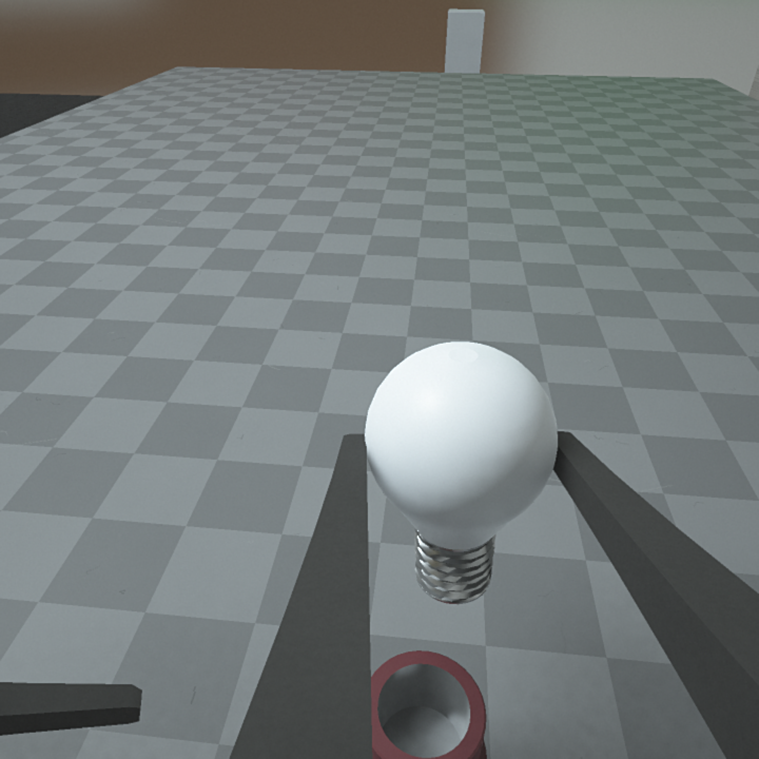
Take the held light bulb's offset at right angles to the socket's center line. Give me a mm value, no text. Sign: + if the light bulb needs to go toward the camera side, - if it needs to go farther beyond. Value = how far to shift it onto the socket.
26.0
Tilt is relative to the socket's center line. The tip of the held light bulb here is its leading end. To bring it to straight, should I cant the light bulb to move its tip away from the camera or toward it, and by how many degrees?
Tip away from the camera, 3°
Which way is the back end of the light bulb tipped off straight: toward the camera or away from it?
The back end is tipped away from the camera.
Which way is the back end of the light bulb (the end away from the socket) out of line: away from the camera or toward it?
Away from the camera
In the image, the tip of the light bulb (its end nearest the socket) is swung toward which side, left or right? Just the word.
right
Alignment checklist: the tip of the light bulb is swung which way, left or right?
right
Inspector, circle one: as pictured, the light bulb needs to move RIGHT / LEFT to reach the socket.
Left
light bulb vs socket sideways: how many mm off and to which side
3.0 mm, right
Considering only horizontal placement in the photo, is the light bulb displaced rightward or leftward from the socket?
It's displaced rightward.
